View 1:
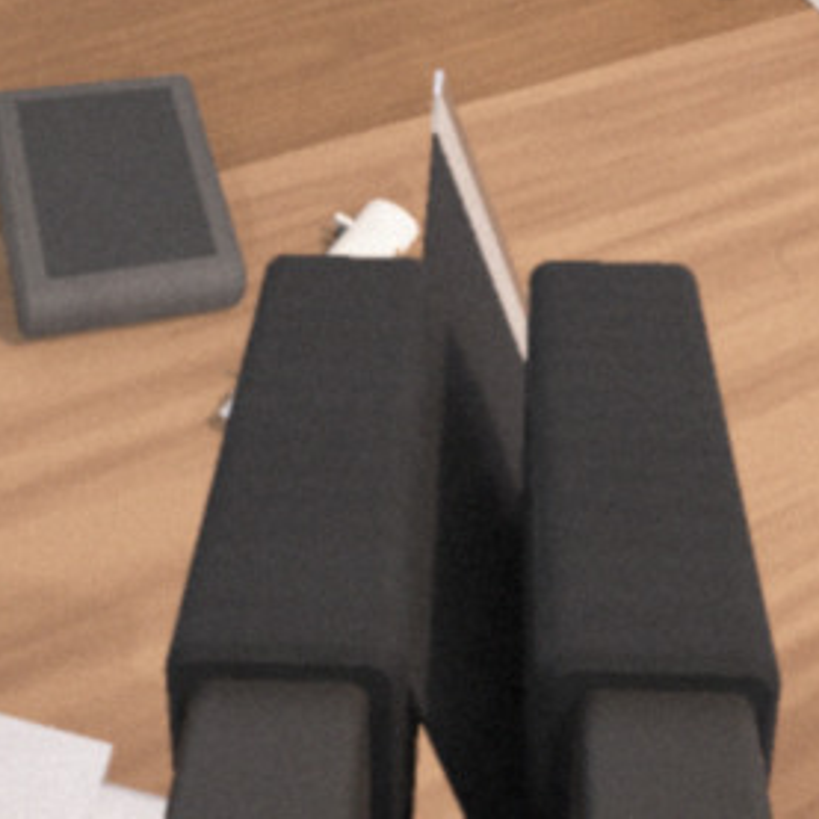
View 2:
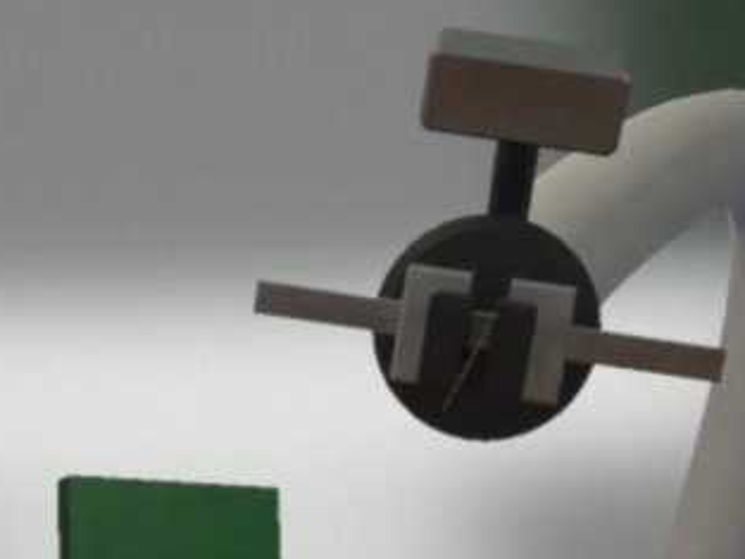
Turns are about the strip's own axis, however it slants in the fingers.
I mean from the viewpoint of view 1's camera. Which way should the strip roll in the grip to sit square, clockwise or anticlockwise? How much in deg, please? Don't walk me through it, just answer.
Clockwise, 19°

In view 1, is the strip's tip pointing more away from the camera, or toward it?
Away

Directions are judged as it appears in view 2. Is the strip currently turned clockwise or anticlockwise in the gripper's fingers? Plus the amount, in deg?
Clockwise, 19°

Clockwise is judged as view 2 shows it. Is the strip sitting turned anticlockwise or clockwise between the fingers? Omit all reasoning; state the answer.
Clockwise

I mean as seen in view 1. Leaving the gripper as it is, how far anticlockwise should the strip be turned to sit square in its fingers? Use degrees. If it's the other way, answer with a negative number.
-19
